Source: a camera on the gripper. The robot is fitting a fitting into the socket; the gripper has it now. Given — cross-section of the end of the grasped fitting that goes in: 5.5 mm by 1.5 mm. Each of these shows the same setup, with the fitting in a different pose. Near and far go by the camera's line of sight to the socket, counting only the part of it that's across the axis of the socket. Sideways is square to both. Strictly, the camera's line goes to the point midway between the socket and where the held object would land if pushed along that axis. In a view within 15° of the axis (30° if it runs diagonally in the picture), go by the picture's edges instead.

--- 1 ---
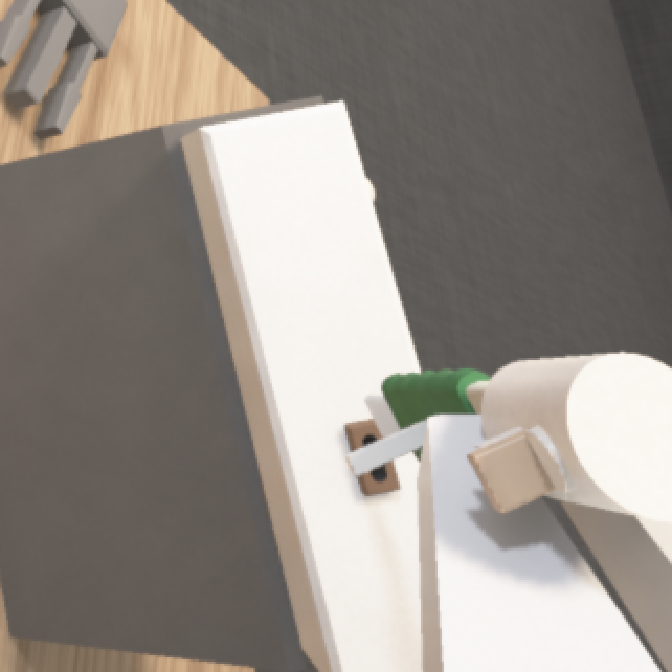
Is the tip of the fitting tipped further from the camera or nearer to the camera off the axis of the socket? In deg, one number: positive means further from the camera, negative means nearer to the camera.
7
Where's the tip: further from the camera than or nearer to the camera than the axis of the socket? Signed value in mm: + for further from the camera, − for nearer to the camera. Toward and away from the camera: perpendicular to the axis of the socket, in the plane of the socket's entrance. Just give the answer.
-5.9
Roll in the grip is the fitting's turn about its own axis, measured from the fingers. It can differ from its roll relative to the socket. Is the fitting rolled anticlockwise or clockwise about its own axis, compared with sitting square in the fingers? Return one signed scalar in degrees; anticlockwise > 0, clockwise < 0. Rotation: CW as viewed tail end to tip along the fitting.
21

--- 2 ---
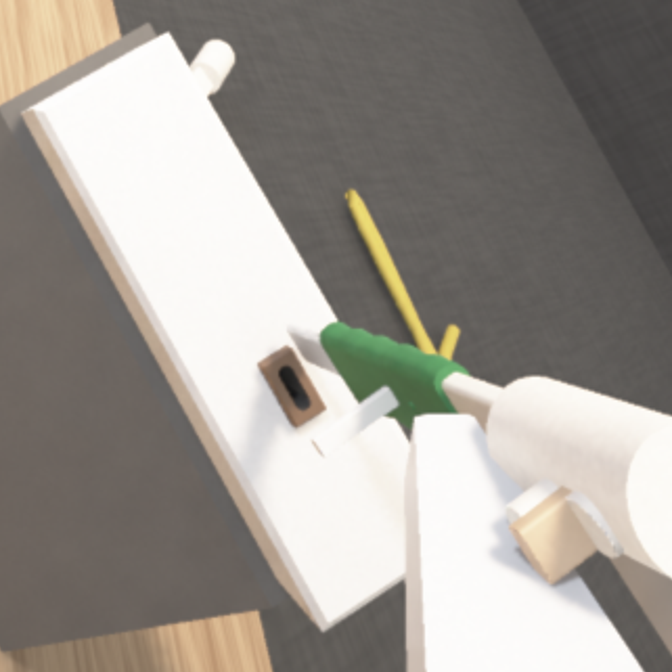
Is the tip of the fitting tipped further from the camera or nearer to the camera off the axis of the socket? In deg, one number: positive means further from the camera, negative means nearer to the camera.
-1
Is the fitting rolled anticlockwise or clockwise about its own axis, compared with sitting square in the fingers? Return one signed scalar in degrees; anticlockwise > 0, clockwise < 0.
31

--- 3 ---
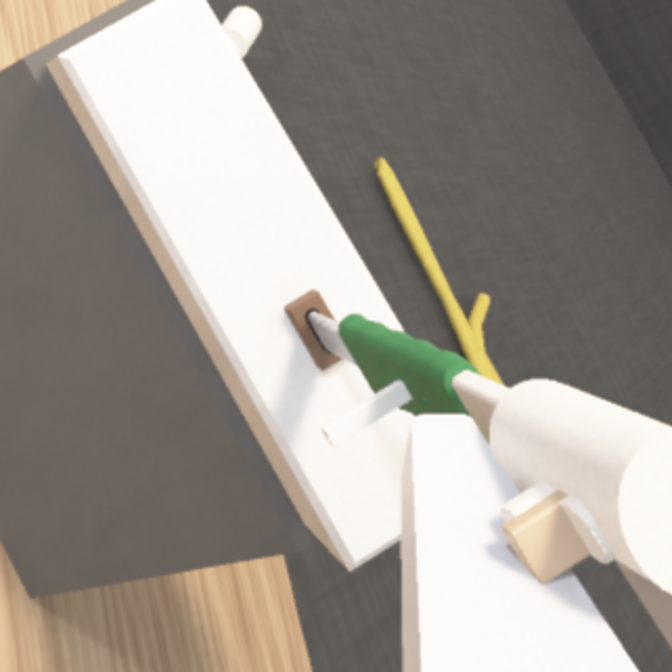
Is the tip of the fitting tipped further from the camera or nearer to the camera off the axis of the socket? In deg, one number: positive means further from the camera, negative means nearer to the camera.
0
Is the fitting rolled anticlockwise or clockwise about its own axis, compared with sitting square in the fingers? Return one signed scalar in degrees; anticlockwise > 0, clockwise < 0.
29

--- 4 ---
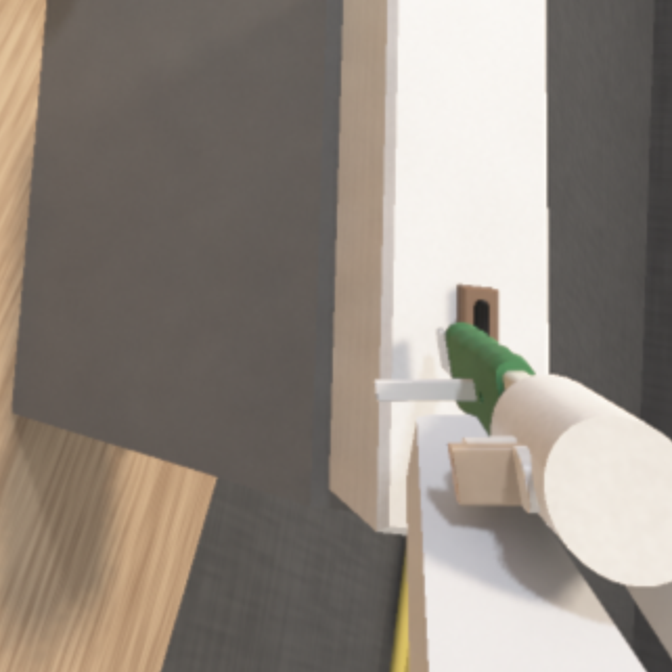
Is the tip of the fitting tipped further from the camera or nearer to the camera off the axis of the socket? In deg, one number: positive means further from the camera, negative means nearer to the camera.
15
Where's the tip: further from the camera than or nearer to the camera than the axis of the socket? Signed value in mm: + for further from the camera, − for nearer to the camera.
-5.0
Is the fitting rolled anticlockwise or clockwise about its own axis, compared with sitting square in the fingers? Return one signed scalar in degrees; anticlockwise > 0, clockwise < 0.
4

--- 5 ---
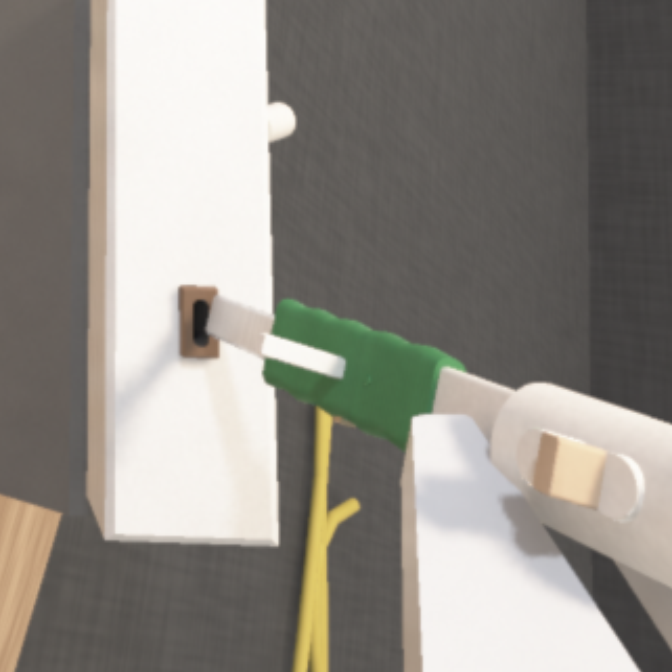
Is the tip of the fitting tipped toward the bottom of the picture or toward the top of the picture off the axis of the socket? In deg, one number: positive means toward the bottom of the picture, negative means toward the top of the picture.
-3
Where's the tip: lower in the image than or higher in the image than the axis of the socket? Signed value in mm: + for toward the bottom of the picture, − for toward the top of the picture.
-1.3
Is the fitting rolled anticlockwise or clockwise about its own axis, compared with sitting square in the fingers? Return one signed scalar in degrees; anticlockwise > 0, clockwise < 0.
-18
